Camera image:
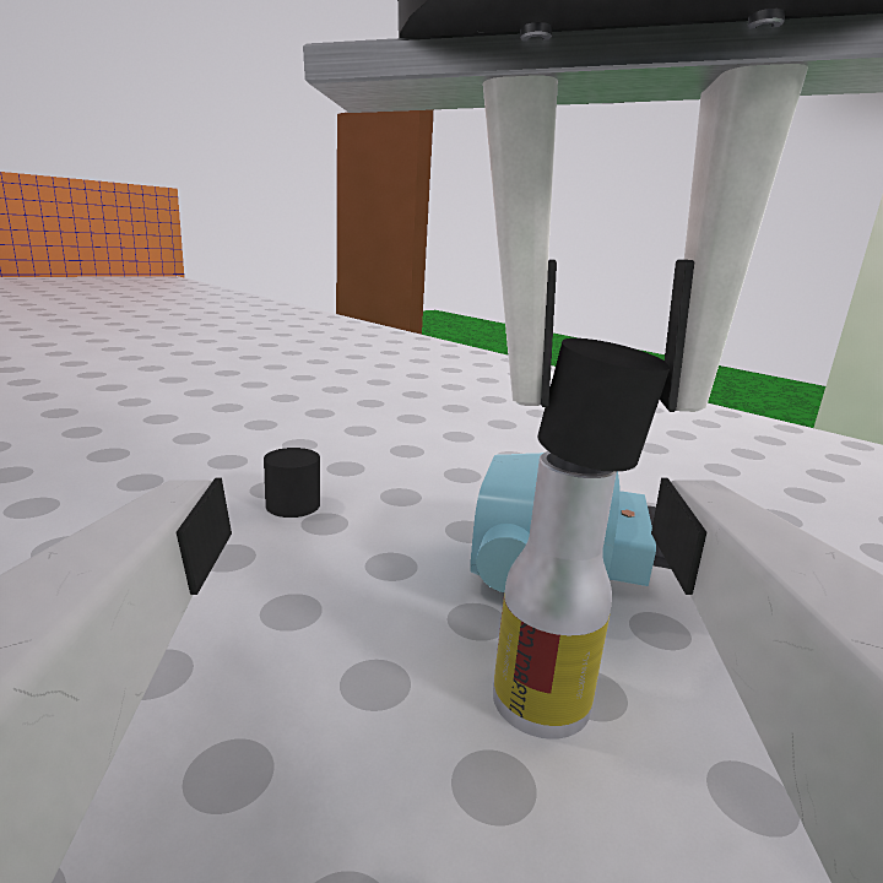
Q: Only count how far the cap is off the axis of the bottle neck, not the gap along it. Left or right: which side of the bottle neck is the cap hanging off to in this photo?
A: right
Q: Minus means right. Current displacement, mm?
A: -1.4 mm
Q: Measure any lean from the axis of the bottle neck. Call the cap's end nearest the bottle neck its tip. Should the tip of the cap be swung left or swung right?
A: It should be swung right.
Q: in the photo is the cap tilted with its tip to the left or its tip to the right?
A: left
